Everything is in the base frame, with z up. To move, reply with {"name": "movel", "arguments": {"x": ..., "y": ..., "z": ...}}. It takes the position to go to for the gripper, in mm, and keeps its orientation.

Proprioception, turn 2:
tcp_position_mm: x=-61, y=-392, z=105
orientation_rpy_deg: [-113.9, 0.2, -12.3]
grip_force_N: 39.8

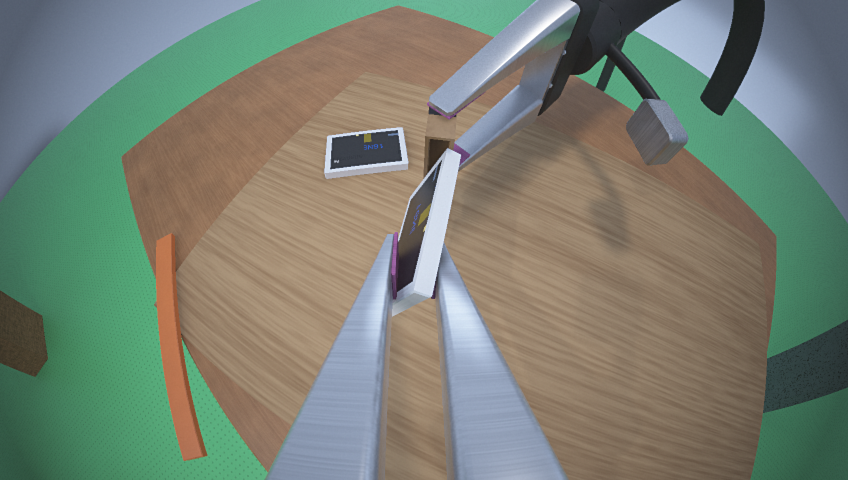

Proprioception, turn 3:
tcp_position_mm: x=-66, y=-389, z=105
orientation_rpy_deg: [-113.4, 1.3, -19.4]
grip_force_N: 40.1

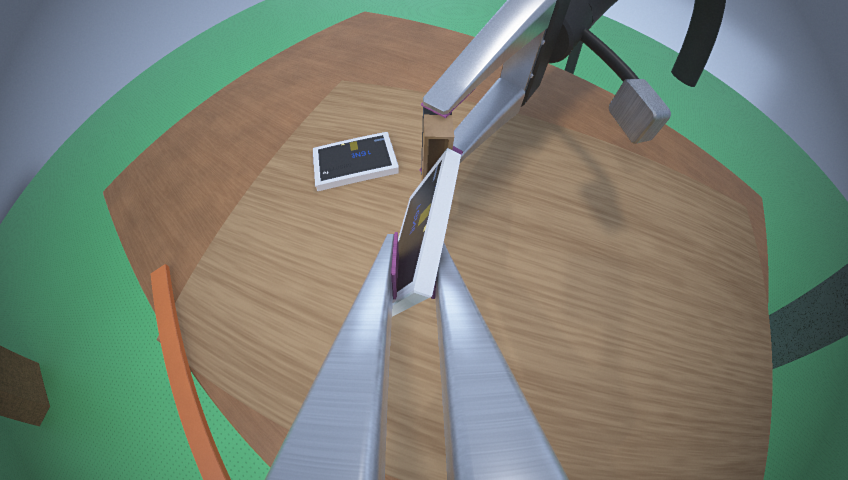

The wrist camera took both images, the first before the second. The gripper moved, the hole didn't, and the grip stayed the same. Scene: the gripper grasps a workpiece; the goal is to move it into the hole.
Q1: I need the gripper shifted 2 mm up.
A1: {"name": "movel", "arguments": {"x": -66, "y": -389, "z": 107}}

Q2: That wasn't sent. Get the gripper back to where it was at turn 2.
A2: {"name": "movel", "arguments": {"x": -61, "y": -392, "z": 105}}
